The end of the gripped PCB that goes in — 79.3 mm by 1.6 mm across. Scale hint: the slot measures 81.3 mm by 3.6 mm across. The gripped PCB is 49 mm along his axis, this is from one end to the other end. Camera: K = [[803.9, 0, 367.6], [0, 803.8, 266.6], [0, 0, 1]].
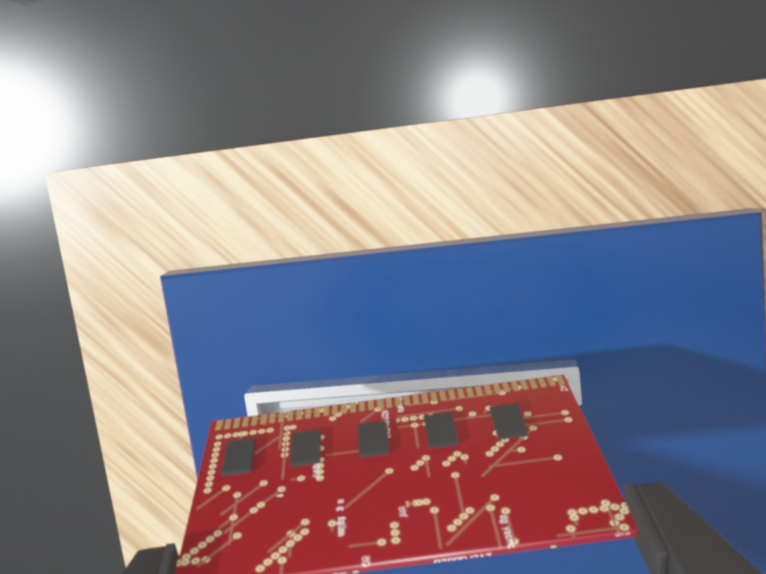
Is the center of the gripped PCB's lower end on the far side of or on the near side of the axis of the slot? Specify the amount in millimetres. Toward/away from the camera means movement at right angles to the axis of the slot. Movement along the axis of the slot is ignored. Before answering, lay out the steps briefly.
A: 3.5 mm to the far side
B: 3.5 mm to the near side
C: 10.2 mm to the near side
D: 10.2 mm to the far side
Leading end at (387, 400), slot at (408, 399)
Gap along the axis ≈ 29.8 mm
Pushed straight in, it lands at (399, 358)
Its miss has a component of 37.0 px to the near side
Scale that way ≈ 3.63 px/mm
Offset = 37.0 / 3.63 = 10.2 mm
Answer: C
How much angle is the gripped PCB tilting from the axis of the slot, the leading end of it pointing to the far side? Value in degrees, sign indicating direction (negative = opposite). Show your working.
Leading end at (387, 400)
30 mm back along its center line: (396, 489)
If it were straight, that would be at (369, 458)
The difference has a component of 26.0 px to the far side
At about 4.87 px/mm, that's 26.0 / 4.87 = 5.3 mm
Its tail end leans asin(5.3 / 30) = 10° that way, so its leading end points to the near side
Answer: -10
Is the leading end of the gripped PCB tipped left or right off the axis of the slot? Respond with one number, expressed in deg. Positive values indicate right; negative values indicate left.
-12
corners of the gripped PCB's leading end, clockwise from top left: (219, 419), (555, 374), (555, 381), (220, 425)
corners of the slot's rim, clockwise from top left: (258, 404), (566, 380), (567, 393), (260, 417)
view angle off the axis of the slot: 21°
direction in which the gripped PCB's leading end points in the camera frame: [-0.04, -0.42, 0.91]
